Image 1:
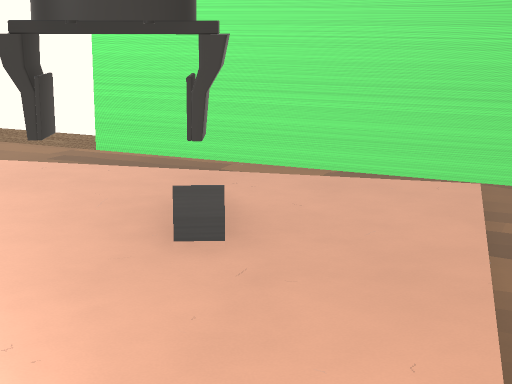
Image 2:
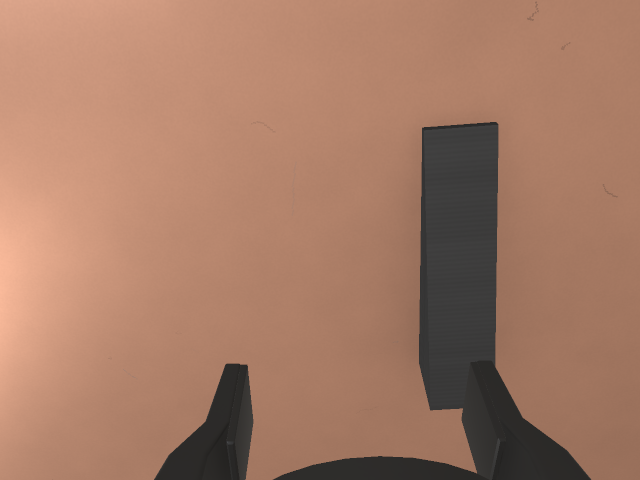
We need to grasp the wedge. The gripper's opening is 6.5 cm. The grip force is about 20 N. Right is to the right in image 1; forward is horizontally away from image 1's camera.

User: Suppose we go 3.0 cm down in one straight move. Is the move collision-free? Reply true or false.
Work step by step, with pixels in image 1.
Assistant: Path of the gripper's tip: (119, 137) to (121, 201)
Height above the table: 4.2 cm to 1.2 cm
After 2.2 cm, a finger hits the wedge at (201, 187).
Answer: false
